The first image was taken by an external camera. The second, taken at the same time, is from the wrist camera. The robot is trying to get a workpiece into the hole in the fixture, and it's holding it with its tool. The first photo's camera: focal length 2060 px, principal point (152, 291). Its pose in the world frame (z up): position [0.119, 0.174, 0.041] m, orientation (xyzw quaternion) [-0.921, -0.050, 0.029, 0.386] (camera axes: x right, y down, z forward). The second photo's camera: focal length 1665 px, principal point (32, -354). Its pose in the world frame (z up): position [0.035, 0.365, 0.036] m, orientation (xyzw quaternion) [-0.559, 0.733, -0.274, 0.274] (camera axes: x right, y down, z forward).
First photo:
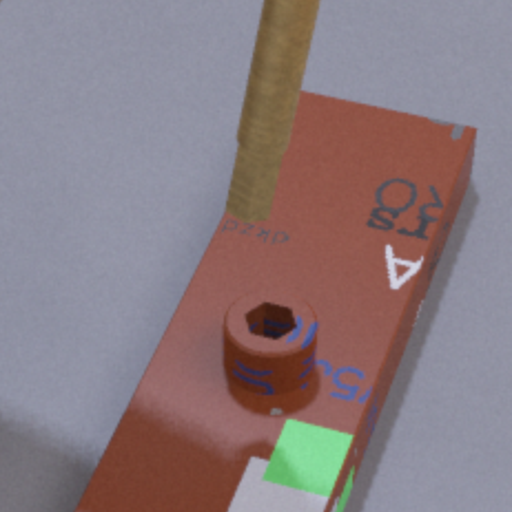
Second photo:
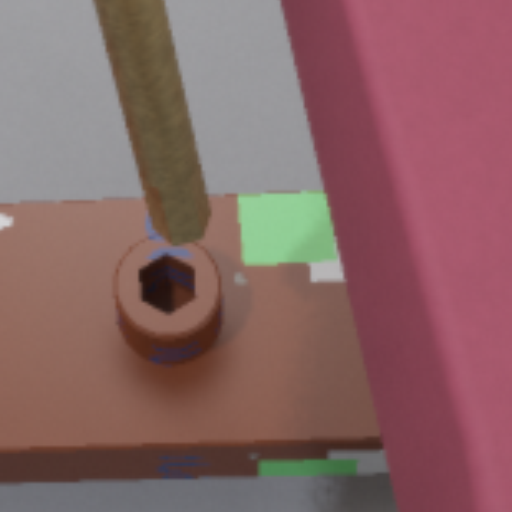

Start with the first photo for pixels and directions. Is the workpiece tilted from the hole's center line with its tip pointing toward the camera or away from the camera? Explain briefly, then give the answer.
Tip at (247, 209)
20 mm back along its center line: (277, 67)
If it were straight, that would be at (251, 72)
The difference has a component of 6.8 px away from the camera
At about 5.78 px/mm, that's 6.8 / 5.78 = 1.2 mm
Its back end leans asin(1.2 / 20) = 3° that way, so its tip points toward the camera
Answer: toward
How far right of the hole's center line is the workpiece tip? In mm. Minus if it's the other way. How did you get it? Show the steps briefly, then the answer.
Tip at (247, 209), hole at (270, 320)
Gap along the axis ≈ 19.2 mm
Pushed straight in, it lands at (244, 327)
Its miss has a component of 25.6 px left
Scale that way ≈ 8.29 px/mm
Offset = 25.6 / 8.29 = 3.1 mm
Answer: -3.1
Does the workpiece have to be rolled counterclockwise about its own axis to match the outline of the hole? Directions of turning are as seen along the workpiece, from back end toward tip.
yes
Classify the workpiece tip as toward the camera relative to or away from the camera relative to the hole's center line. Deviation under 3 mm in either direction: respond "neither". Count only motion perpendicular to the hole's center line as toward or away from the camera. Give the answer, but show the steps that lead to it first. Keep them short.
The first photo: tip at (247, 209), hole at (270, 320)
The second photo: tip at (182, 222), hole at (167, 283)
Let g be the gap along the axis, d the offset away from the first photo's camera, and s the offset to the right in the first photo
s ≈ -3.1 mm
In the first photo it looks 12.6 mm out along the axis: 0.7 g + 0.71 d + 0.01 s = 12.6
In the second photo it looks 2.0 mm across the axis (right is positive): -0.97 d - 0.25 s = 2.0
Solving: g = 19.3 mm, d = -1.3 mm
Answer: neither
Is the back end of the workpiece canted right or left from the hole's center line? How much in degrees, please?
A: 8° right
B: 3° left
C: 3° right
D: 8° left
A
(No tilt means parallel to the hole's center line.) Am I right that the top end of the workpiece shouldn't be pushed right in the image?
Yes
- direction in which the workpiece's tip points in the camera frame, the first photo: [-0.13, 0.74, 0.66]
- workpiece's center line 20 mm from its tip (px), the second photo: (151, 95)
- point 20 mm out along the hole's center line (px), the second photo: (159, 194)
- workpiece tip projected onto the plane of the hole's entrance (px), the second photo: (188, 307)
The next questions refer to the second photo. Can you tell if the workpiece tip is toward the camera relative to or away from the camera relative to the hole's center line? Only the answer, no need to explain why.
toward
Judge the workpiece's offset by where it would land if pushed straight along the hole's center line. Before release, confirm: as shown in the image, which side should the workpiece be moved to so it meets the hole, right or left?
Left
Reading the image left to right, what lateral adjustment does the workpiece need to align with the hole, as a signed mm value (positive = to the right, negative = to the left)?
-2.0 mm
